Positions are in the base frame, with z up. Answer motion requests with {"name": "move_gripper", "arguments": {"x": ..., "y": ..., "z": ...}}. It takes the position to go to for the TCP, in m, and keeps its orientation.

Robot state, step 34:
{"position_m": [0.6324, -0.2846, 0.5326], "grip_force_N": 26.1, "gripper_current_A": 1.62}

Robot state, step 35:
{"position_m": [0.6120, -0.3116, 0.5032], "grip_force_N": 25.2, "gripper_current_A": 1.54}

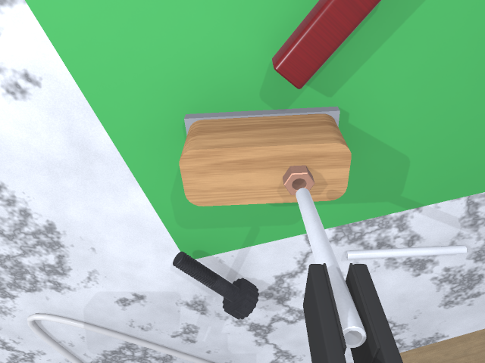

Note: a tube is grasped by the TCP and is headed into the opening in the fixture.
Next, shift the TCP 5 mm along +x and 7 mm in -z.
{"name": "move_gripper", "arguments": {"x": 0.6170, "y": -0.3116, "z": 0.4962}}
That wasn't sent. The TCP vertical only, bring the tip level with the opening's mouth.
{"name": "move_gripper", "arguments": {"x": 0.6120, "y": -0.3116, "z": 0.4956}}
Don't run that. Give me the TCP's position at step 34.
[0.6324, -0.2846, 0.5326]
